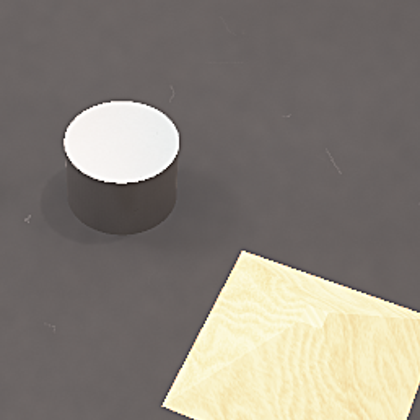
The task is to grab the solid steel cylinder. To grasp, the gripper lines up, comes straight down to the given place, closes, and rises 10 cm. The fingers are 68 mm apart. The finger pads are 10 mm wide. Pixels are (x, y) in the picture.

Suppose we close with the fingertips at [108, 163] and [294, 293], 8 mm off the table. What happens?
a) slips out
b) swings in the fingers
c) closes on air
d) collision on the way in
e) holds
d
